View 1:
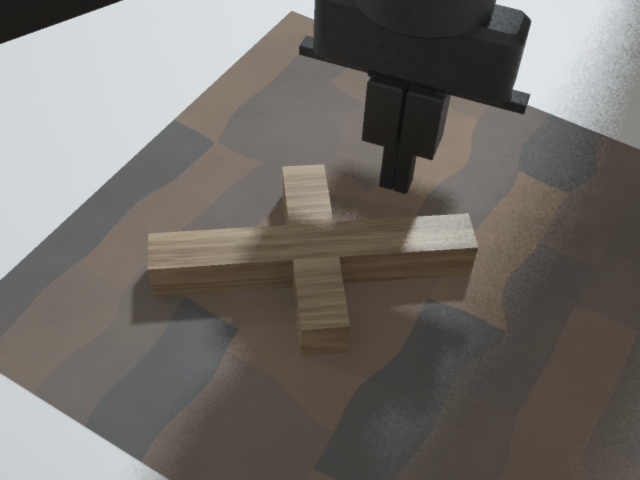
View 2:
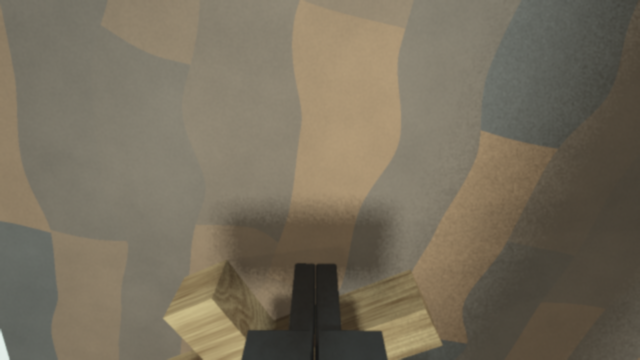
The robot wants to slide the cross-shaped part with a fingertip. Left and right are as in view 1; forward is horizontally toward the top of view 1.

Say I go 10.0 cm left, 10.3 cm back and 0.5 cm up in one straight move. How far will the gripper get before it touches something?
About 3.4 cm
